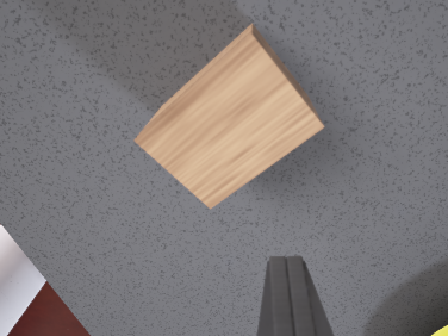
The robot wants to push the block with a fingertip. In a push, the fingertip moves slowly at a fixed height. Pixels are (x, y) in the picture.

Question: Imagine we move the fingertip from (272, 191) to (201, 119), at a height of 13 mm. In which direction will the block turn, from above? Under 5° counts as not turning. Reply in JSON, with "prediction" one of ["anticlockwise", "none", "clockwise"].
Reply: {"prediction": "clockwise"}
